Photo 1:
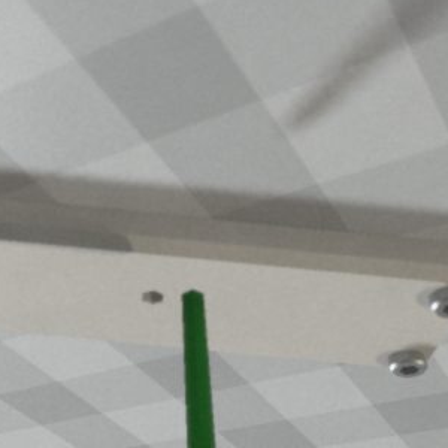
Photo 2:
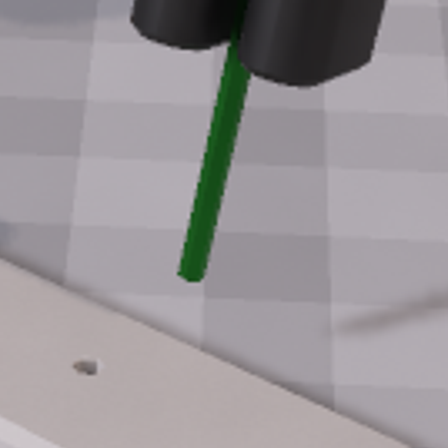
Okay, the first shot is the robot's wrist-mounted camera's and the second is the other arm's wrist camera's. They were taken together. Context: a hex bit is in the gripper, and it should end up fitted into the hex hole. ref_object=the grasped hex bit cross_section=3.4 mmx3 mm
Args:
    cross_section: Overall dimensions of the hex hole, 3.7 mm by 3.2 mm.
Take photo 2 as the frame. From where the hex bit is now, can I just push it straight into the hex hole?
No. Tilt the hex bit's tail end 9° left and 12° to the near side, pivoting on its leading end. Roll it 9° clockwise, as seen from its tail end. Shift the hex bit 12.4 mm left and 9.2 mm to the near side. Then slide it straight in.
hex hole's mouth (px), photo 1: (152, 297)
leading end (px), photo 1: (192, 297)
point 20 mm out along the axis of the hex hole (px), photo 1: (145, 444)
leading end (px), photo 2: (190, 278)
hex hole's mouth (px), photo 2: (88, 365)
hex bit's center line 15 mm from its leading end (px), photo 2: (216, 162)
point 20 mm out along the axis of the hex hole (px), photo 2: (91, 224)
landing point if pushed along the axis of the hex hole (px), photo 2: (187, 328)
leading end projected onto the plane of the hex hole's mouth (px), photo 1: (192, 247)
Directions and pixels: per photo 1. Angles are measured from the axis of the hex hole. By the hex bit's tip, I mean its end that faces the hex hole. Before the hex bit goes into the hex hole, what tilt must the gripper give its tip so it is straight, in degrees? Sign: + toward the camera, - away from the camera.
+15°
